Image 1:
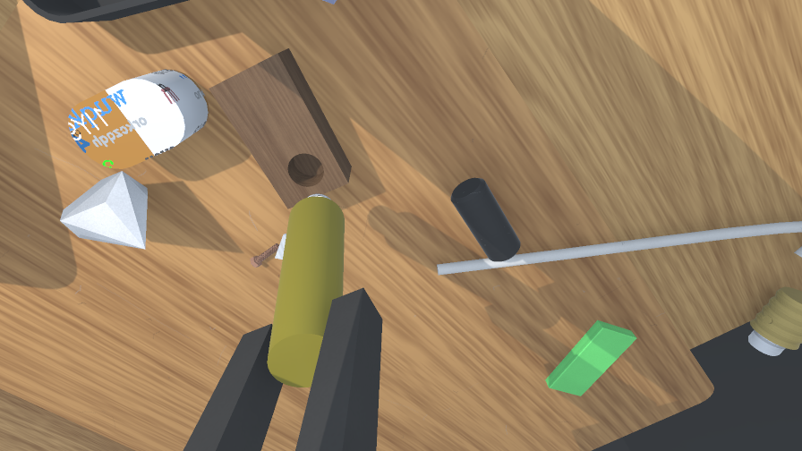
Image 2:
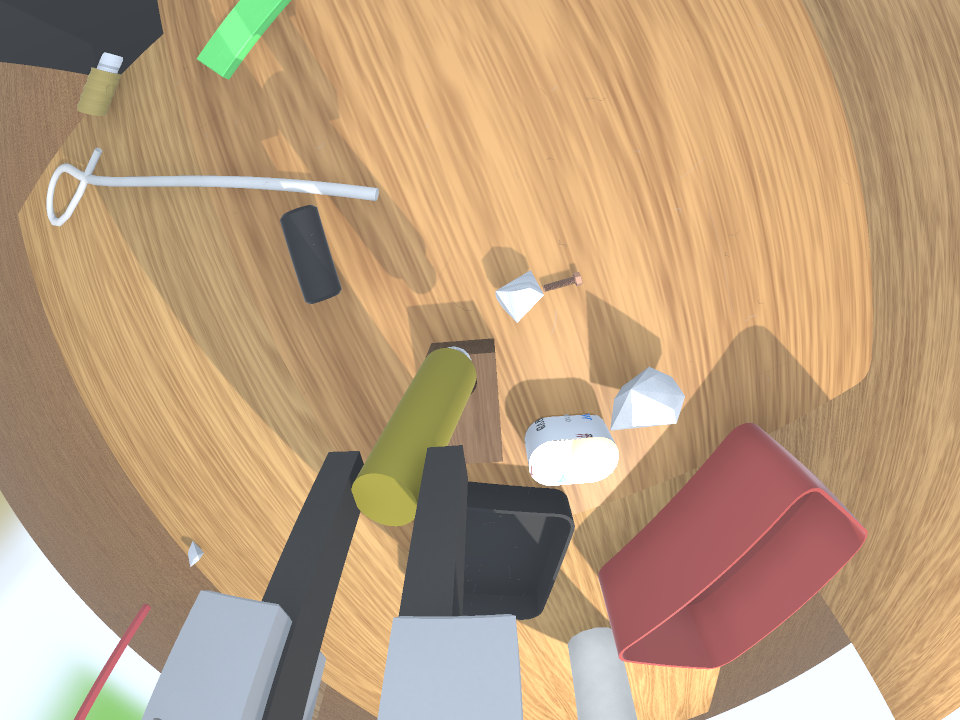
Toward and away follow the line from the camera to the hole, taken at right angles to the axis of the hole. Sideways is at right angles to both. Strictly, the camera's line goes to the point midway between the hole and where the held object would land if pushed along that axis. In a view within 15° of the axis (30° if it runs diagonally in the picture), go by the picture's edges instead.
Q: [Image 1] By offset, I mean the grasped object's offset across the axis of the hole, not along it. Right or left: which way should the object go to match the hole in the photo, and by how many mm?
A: Left, 12 mm
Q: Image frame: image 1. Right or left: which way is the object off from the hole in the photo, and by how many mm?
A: Right, 12 mm
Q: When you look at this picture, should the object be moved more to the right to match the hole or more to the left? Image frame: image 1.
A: left
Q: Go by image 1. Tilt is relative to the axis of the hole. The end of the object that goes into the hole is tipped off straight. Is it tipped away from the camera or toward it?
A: away
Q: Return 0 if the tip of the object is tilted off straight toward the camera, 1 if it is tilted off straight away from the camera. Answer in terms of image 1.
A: 1
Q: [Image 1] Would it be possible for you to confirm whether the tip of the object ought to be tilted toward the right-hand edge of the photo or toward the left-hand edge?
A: It ought to be tilted toward the right-hand edge.
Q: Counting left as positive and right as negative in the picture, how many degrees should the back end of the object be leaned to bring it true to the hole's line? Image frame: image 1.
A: 4°
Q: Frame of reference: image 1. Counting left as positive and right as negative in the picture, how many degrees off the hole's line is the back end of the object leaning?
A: -4°
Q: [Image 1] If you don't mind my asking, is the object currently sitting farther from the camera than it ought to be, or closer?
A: farther
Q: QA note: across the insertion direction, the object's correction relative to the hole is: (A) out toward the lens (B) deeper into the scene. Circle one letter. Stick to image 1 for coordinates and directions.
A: A
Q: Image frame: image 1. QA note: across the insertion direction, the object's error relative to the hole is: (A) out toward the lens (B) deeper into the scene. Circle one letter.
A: B
